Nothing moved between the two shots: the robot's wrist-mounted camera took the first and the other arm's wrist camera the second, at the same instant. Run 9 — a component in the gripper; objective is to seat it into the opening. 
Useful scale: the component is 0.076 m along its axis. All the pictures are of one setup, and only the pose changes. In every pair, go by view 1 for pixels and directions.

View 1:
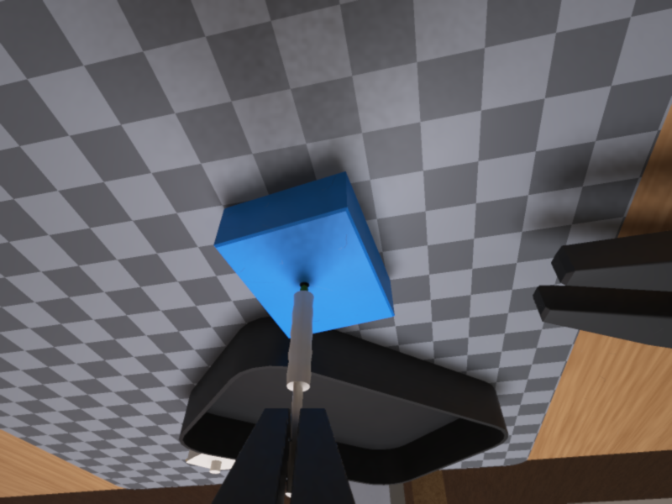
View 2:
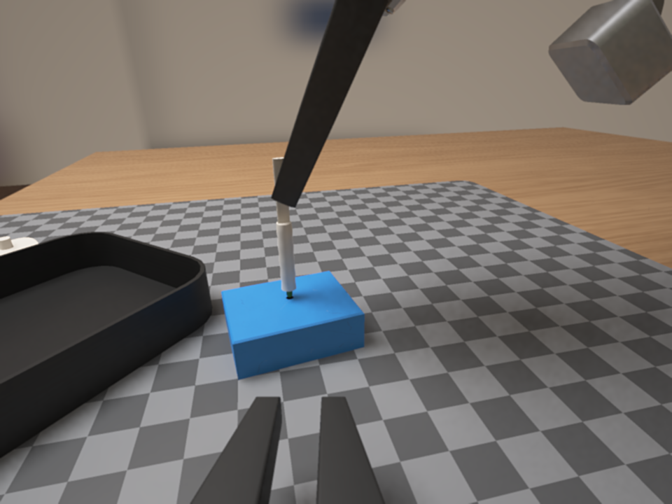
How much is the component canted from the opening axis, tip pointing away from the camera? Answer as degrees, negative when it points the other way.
0

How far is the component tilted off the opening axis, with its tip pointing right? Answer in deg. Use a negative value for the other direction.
0

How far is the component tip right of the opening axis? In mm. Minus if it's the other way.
0.0

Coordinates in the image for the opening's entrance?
(304, 285)

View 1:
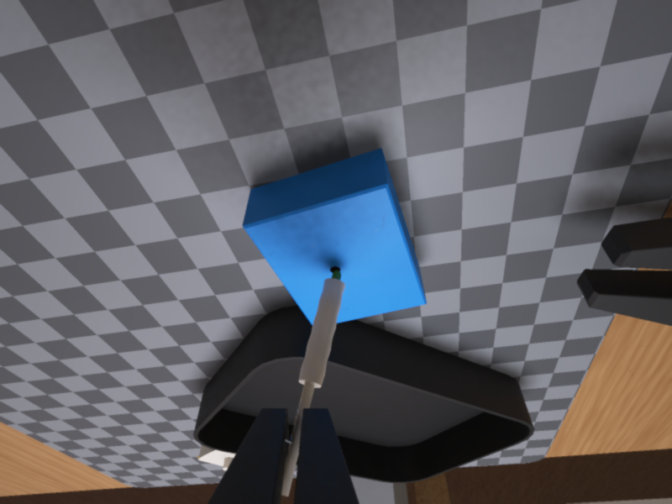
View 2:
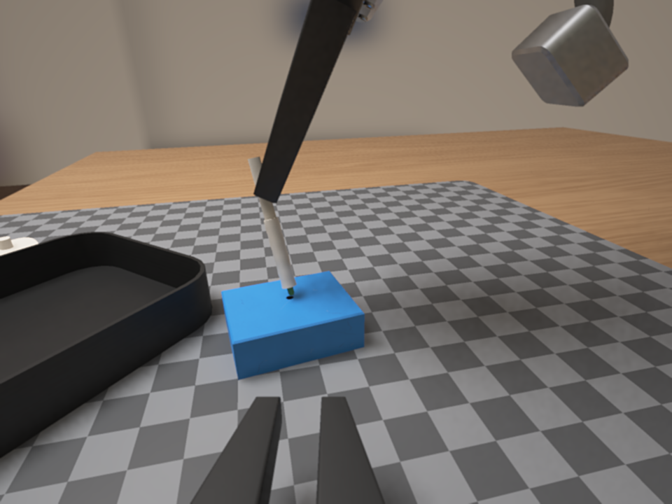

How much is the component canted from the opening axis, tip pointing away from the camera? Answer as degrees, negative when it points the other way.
-13

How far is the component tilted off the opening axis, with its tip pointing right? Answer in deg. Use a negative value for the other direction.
13

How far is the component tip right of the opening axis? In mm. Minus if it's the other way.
0.9

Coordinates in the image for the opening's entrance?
(335, 269)

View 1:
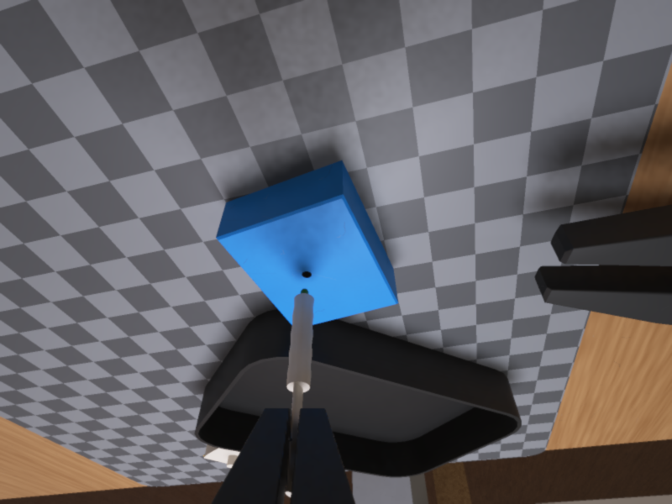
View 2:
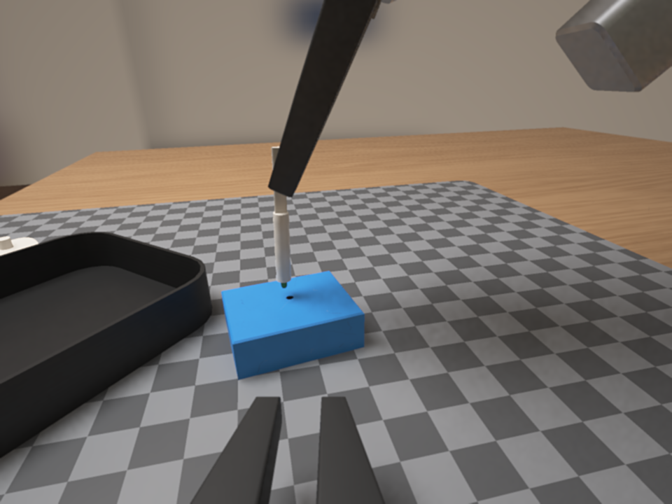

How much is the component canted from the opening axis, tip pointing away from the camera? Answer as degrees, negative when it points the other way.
2

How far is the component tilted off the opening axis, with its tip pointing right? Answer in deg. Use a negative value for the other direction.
0

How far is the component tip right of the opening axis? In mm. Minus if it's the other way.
-0.5

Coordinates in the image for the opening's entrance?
(306, 274)

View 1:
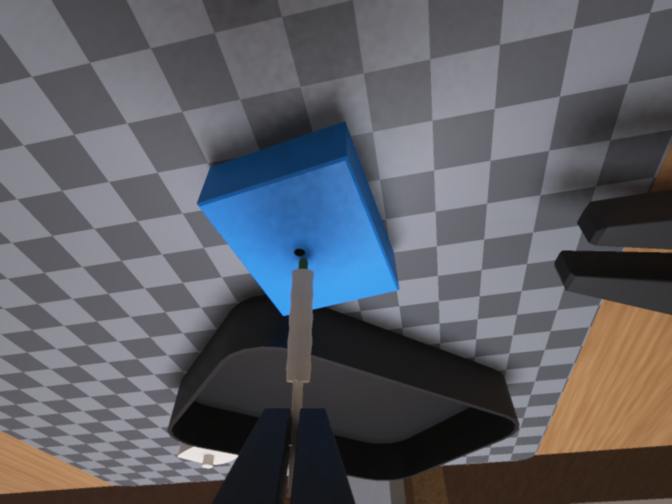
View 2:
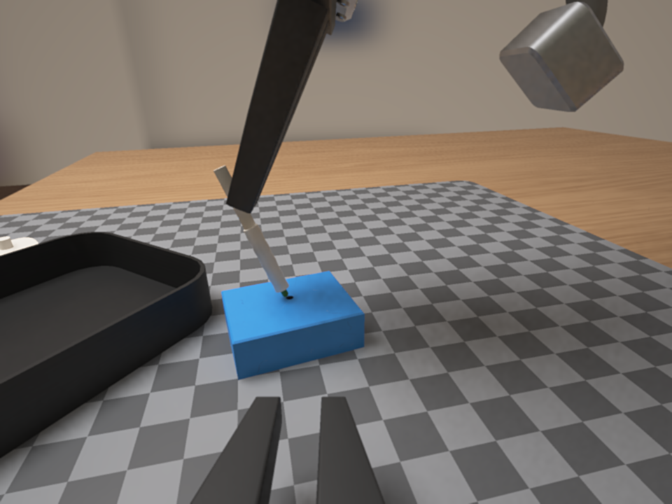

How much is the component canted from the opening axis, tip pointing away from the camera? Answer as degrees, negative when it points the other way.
-21

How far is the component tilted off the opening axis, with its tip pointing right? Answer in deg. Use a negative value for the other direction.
-1

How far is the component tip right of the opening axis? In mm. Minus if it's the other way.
1.7

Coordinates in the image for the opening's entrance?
(299, 252)
